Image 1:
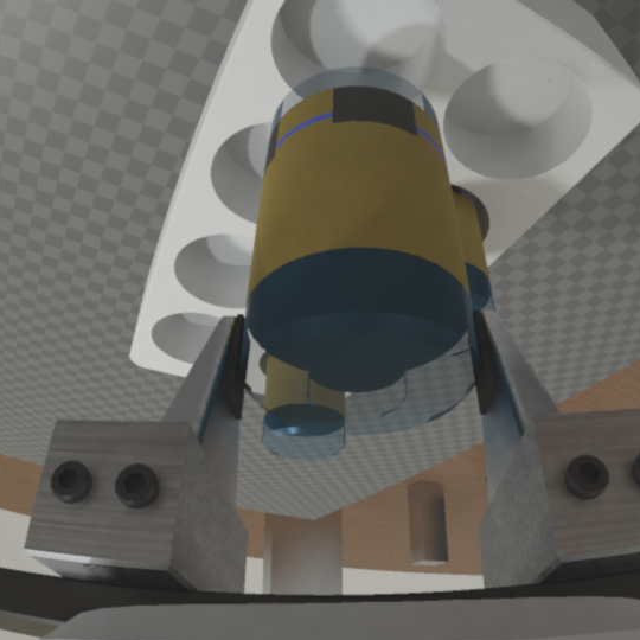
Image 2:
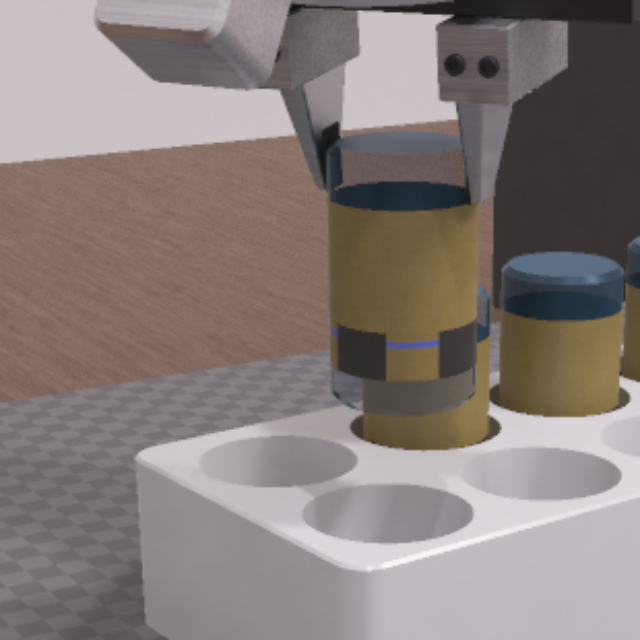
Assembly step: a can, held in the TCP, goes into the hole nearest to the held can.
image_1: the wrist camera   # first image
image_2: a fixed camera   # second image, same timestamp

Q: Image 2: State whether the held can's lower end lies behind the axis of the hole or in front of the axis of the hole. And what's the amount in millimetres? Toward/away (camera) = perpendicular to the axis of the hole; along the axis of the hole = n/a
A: 5 mm behind
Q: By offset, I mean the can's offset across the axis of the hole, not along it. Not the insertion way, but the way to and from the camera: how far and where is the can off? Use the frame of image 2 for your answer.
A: 5 mm too far from the camera
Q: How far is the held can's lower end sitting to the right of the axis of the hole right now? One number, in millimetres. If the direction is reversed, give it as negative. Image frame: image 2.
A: 4
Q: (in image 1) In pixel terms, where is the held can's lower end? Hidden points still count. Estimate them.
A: [355, 132]
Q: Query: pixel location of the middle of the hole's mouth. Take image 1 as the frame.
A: [358, 45]
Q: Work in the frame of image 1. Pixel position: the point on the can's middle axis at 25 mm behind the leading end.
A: [356, 211]
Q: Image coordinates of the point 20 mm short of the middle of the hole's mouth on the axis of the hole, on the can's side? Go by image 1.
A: [360, 86]
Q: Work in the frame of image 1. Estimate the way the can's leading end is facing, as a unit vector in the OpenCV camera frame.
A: [-0.02, -0.84, 0.54]
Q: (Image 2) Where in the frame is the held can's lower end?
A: [403, 396]
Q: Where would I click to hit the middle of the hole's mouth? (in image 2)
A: [388, 512]
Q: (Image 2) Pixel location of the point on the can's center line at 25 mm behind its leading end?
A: [403, 299]
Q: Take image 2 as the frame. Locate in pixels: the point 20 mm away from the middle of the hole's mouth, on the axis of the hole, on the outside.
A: [387, 437]
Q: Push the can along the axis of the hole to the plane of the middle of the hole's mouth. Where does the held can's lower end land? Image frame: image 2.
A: [403, 505]
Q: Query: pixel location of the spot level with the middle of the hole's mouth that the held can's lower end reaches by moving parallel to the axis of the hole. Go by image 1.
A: [353, 67]
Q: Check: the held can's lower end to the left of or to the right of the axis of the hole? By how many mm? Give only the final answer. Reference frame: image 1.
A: 1 mm left
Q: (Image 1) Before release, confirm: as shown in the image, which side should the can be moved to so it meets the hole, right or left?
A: Right
